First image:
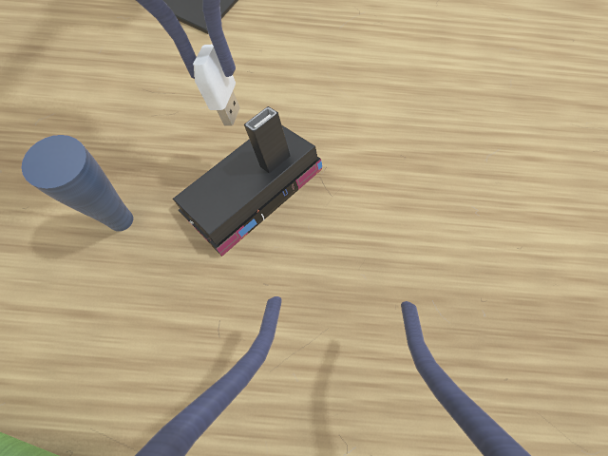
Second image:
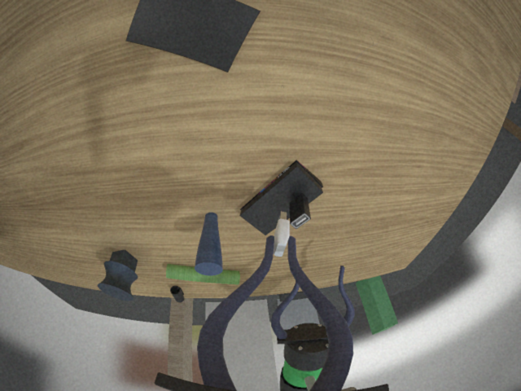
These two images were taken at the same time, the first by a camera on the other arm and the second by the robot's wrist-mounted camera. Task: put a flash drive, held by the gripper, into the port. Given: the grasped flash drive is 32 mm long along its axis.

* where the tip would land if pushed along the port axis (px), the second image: [282, 217]
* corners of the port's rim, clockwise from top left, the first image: [247, 124], [267, 108], [275, 113], [254, 129]
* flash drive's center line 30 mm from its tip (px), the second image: [280, 247]
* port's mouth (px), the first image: [261, 118]
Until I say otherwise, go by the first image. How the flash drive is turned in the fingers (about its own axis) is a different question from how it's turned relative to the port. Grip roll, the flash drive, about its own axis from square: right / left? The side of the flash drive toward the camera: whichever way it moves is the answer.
left
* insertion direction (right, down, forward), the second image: [0.10, -0.53, 0.85]
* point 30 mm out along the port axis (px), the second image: [302, 250]
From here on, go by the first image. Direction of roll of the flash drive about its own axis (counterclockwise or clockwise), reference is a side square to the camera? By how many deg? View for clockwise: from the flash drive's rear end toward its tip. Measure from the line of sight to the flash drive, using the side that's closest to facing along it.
clockwise, 35°
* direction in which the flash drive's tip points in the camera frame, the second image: [0.12, -0.55, 0.83]
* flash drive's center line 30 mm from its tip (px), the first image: [206, 59]
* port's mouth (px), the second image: [300, 221]
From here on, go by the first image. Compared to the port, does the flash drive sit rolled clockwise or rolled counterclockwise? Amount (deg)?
counterclockwise, 34°
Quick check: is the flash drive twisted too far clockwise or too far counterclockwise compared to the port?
counterclockwise
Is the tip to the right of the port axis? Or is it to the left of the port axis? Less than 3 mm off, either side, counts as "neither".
left
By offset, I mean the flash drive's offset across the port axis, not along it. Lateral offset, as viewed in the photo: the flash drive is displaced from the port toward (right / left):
Left
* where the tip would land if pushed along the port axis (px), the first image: [232, 117]
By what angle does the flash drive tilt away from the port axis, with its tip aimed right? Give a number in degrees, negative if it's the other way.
2
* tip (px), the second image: [282, 217]
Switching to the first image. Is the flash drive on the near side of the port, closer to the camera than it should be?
No
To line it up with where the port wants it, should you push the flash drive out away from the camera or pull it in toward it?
Pull in
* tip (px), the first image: [232, 116]
